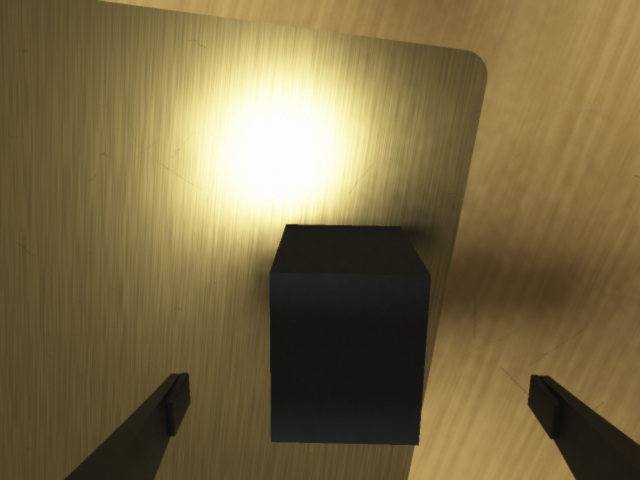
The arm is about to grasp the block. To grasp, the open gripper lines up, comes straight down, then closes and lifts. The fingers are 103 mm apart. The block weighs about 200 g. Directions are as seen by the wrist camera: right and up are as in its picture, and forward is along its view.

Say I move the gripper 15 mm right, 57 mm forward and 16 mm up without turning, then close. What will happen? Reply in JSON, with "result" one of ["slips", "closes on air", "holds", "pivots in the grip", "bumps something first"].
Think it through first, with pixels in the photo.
Open fingertips: [261, 309] and [511, 310]
Their height above the table: 25 mm
Way in: clear.
The fingers overlap it by 45 mm from their tips.
Width at the pads: 50 mm
Once gripped, the pads press on it head-on.
Weight: about 200 g
Center of mass: [344, 320], 2 mm horizontally from the middle of where it's gripped
The pads can hold that.
Answer: {"result": "holds"}

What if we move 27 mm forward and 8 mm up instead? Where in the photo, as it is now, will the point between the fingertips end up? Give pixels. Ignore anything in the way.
[353, 345]

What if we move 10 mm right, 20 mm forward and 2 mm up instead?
[382, 364]

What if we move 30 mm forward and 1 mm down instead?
[352, 367]

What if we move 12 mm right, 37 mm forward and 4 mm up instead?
[384, 349]

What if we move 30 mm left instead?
[261, 388]

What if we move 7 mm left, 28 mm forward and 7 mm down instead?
[332, 387]

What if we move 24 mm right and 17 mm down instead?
[437, 443]
